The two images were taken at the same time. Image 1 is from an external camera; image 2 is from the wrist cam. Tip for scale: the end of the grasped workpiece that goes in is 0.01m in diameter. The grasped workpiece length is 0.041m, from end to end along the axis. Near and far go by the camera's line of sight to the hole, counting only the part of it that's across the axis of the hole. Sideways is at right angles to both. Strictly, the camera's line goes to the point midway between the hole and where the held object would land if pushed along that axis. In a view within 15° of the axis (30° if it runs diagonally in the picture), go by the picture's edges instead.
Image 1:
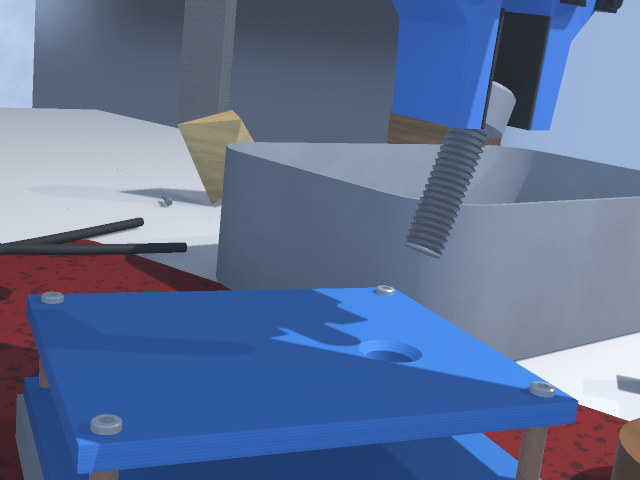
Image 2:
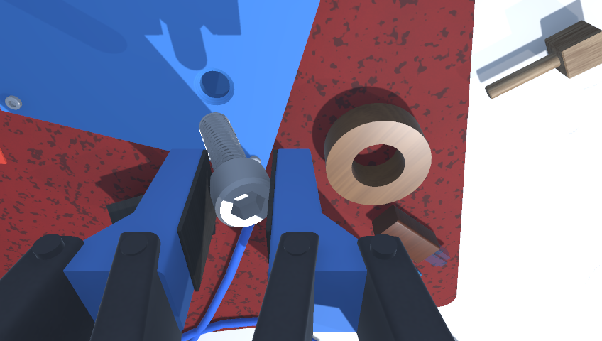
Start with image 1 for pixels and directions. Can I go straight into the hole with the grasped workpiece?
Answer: No. Tilt the grasped workpiece's rear end 14 deg left and 17 deg toward the camera, pivoting on its tip. Move the grasped workpiece 4.2 mm left and 1.9 mm toward the camera. Then push it straight in.
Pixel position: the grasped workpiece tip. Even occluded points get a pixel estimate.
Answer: (421, 251)
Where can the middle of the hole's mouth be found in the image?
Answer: (390, 350)
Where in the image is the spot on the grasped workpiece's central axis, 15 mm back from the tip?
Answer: (444, 191)
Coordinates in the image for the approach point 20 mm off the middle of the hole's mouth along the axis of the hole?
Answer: (400, 268)
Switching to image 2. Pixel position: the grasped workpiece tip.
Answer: (214, 125)
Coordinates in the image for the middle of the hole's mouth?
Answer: (213, 87)
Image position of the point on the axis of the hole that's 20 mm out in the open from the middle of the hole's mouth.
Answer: (202, 113)
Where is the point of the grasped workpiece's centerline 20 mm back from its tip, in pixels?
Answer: (228, 158)
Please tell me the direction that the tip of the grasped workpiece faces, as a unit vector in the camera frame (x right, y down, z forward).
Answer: [-0.37, -0.54, 0.76]
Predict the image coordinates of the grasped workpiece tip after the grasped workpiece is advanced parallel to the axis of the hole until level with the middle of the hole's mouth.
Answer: (226, 91)
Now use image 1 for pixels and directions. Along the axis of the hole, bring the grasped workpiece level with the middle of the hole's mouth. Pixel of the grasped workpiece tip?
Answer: (408, 350)
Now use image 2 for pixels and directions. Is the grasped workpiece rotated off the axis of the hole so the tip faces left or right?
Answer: Left
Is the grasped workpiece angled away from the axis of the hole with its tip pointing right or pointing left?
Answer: Left
